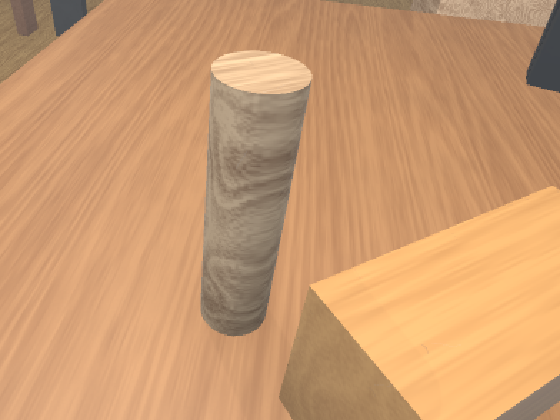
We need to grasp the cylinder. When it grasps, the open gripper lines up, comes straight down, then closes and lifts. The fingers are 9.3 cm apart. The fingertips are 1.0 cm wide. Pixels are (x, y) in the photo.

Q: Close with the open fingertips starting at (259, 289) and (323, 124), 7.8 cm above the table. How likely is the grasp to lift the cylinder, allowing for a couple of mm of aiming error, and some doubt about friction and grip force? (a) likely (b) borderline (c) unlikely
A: c
